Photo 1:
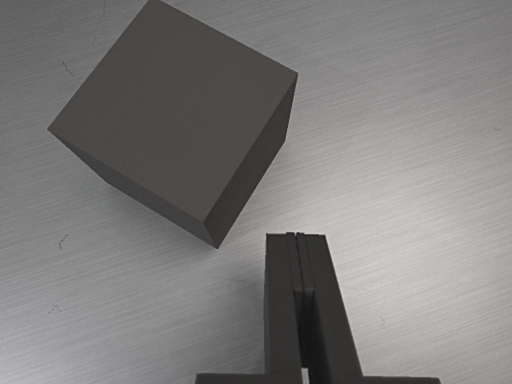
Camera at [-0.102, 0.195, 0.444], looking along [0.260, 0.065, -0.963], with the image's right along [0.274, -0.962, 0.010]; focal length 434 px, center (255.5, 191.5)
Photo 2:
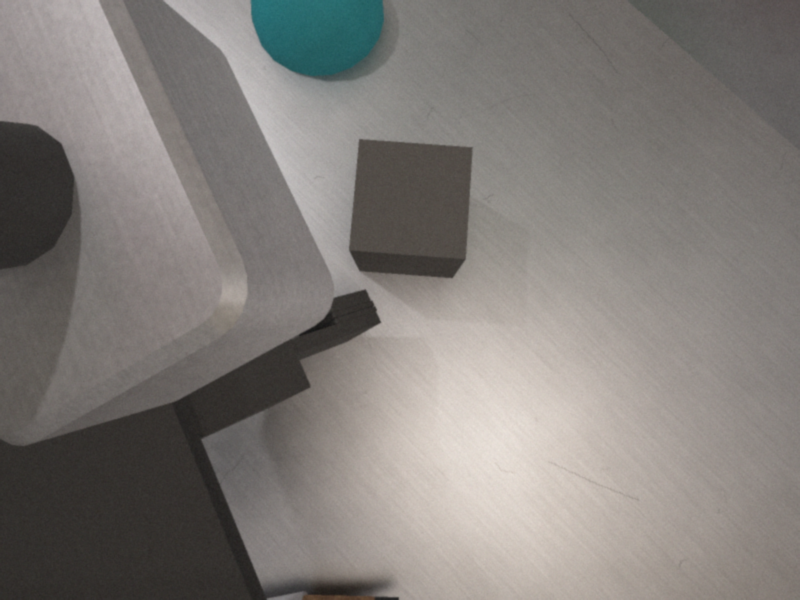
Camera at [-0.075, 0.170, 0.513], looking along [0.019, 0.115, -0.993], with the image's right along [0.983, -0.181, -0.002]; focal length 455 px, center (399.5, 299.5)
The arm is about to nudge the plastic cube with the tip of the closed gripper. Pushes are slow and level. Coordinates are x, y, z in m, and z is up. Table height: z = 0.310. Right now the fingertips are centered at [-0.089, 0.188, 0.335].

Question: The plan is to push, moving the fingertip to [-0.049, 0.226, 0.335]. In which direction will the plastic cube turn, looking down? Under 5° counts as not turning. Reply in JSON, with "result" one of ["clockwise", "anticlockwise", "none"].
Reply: {"result": "anticlockwise"}

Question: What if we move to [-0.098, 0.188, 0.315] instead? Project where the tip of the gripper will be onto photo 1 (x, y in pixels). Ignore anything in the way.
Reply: [279, 303]

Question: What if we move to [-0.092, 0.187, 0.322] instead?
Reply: [287, 282]

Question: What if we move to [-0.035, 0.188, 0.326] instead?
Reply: [335, 97]
